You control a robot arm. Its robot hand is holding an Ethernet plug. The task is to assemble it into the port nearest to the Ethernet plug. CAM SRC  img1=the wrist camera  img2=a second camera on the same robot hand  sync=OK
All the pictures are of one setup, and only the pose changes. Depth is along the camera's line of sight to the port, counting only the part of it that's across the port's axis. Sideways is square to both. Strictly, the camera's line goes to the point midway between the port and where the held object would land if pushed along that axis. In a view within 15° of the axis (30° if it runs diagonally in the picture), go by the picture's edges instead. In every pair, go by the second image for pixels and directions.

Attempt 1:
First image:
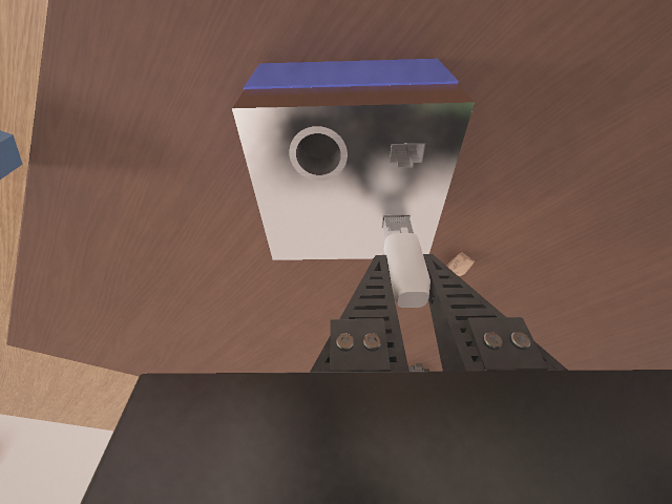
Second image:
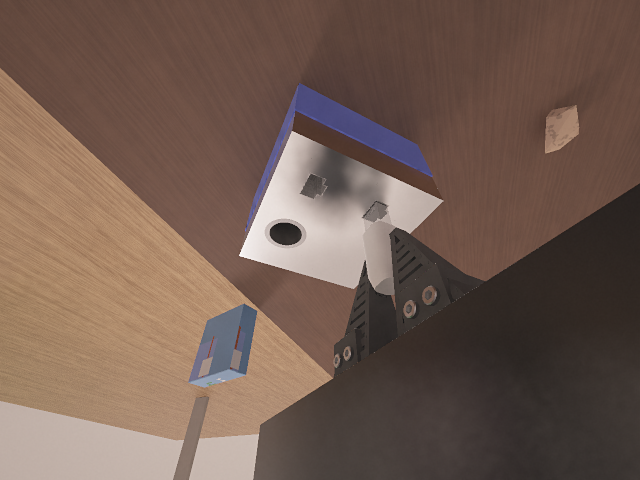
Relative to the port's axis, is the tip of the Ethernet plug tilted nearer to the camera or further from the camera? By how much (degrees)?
0 degrees
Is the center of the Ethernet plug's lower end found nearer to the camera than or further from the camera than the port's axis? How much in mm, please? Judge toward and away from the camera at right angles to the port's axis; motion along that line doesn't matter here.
0 mm
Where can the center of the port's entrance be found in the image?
(374, 211)
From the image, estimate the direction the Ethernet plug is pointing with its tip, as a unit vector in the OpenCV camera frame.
[0.00, -0.72, 0.69]

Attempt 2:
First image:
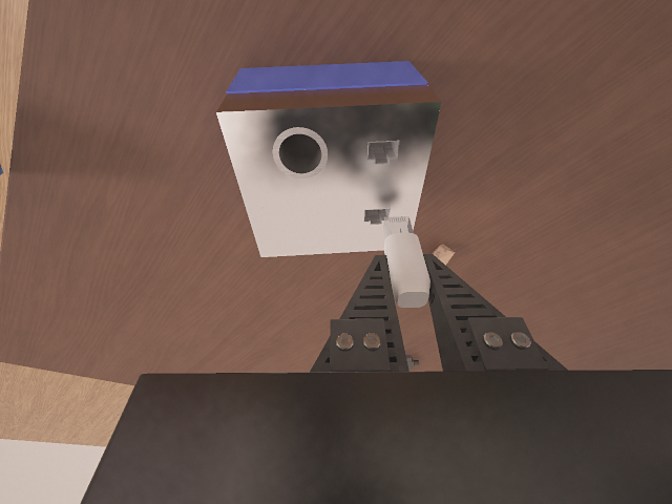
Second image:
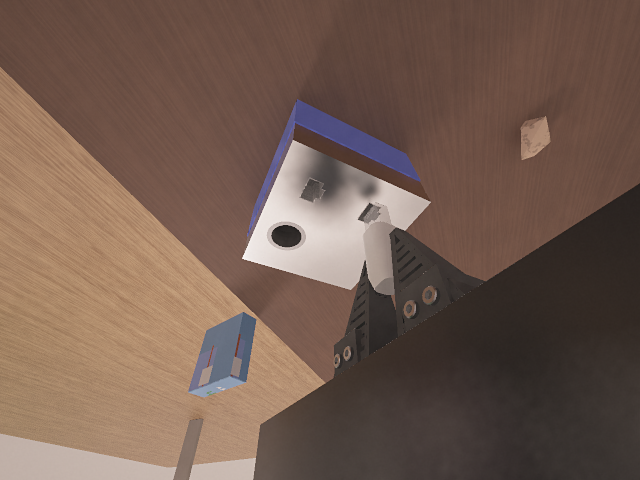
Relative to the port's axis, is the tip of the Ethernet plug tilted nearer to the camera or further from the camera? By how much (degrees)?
2 degrees nearer
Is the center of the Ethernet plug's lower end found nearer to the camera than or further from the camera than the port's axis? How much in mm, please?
7 mm nearer
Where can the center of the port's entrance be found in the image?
(368, 213)
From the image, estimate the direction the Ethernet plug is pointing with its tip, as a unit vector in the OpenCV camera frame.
[0.00, -0.72, 0.69]

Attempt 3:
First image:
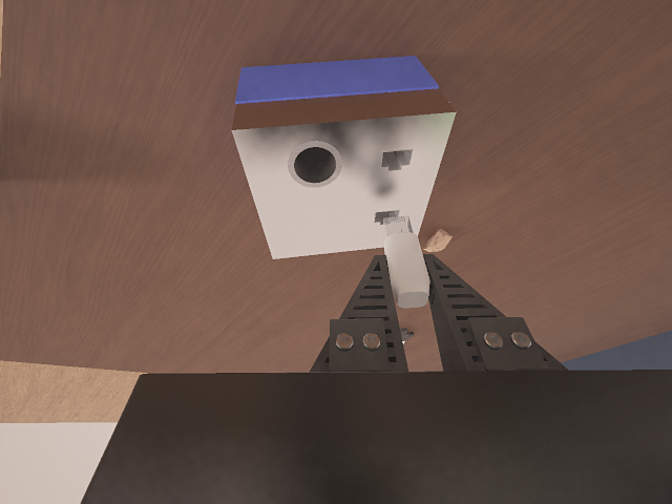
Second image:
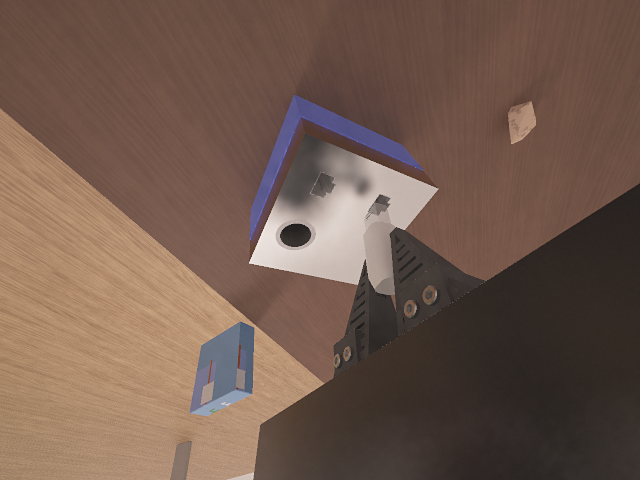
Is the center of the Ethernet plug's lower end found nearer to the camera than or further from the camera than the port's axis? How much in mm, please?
7 mm nearer
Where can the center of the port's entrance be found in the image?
(378, 205)
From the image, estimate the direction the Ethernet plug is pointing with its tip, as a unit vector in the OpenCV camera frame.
[0.00, -0.72, 0.69]

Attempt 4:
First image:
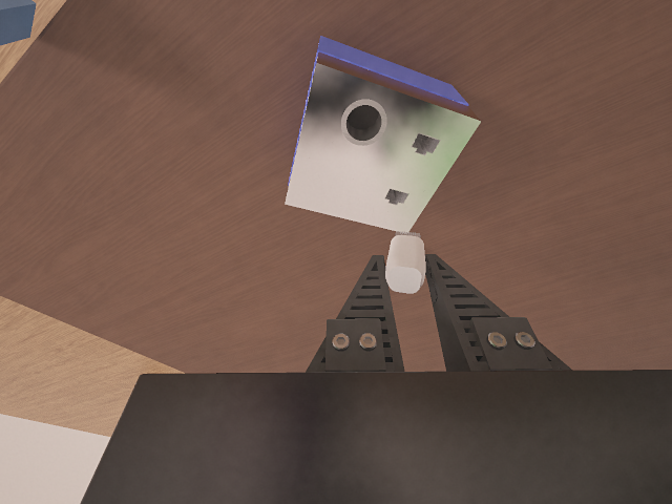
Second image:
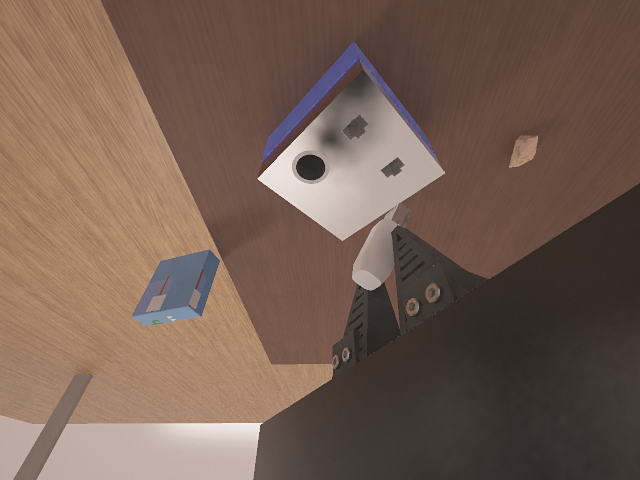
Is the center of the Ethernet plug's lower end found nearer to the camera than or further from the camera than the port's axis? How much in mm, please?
3 mm nearer
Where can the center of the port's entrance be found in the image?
(392, 167)
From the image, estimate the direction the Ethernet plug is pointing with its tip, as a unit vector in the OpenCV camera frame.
[0.45, -0.67, 0.59]
